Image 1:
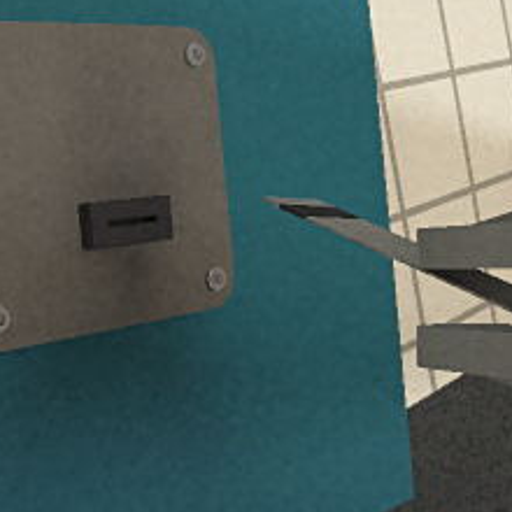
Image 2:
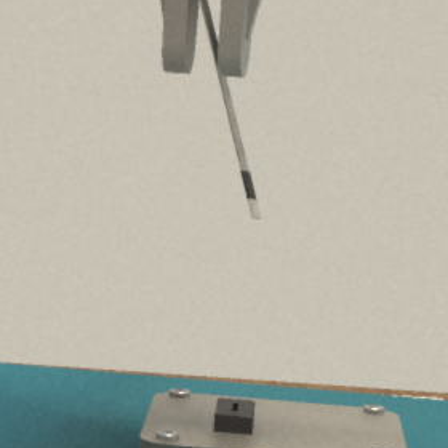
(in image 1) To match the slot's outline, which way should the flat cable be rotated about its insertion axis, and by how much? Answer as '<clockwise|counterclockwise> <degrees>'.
counterclockwise 6

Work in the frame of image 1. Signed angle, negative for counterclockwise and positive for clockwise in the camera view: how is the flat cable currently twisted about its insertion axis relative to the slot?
6°

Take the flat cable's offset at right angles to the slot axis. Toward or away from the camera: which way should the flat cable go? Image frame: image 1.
Away from the camera

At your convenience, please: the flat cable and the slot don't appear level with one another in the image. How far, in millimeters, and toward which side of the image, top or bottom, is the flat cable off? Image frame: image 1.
Toward the top, 1.3 mm

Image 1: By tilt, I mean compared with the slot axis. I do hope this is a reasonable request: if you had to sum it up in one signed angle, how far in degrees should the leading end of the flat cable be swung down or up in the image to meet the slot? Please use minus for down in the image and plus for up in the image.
-18°

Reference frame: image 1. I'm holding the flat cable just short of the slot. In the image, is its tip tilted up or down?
Up

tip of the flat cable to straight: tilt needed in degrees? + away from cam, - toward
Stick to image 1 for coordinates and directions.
-8°

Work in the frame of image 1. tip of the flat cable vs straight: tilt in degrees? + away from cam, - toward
+8°

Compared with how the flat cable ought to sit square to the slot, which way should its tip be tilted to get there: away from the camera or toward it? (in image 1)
Toward it
